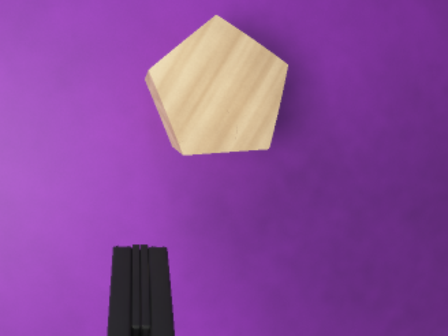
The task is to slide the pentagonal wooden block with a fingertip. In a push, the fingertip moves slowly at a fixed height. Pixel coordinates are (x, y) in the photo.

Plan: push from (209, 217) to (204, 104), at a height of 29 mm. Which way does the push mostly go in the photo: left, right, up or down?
up

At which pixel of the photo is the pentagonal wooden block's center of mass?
(212, 92)

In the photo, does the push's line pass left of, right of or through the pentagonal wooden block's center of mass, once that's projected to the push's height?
Left of it

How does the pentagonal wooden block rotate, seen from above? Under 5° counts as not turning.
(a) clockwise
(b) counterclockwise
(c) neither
a
